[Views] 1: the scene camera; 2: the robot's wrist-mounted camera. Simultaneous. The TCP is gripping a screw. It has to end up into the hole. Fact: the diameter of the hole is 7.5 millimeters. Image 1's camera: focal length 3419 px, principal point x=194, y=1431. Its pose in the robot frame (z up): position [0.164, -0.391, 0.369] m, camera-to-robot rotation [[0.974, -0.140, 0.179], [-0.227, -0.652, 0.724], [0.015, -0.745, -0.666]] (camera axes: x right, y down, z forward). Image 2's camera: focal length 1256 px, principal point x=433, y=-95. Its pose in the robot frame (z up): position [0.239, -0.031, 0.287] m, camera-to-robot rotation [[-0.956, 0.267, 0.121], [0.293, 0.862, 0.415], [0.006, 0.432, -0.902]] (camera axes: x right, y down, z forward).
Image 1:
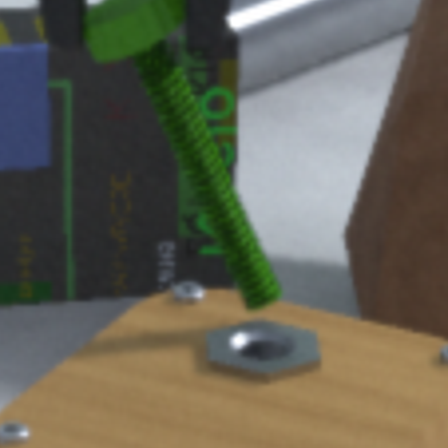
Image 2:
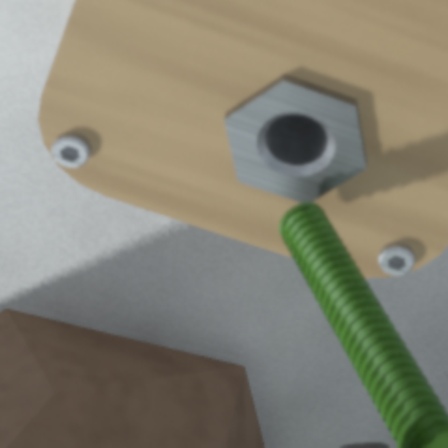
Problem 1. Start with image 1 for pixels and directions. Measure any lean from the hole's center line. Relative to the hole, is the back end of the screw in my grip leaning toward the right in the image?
No
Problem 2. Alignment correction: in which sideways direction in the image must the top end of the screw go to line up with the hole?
Right
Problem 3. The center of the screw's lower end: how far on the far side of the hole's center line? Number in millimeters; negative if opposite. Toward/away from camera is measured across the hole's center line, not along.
+9
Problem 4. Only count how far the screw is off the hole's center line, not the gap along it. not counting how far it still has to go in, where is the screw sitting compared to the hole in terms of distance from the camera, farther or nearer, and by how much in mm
farther, 9 mm
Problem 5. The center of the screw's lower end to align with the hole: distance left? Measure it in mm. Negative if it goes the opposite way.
0
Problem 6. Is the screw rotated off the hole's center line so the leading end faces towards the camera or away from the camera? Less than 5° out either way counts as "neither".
neither
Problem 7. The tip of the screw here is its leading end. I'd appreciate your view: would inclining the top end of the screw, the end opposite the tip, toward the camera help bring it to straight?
Yes
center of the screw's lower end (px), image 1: x=264, y=301
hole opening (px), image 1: x=263, y=345
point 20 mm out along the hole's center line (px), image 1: x=267, y=204
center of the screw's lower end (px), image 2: x=300, y=221
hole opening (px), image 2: x=295, y=144
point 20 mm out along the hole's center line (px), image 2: x=278, y=261
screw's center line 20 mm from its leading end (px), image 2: x=368, y=336
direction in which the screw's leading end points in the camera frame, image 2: [-0.44, -0.41, 0.80]
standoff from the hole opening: 2 mm
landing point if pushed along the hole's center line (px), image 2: x=302, y=208
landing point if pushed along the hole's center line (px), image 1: x=264, y=317
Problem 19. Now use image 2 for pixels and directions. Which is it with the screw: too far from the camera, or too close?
Too far from the camera, 9 mm.
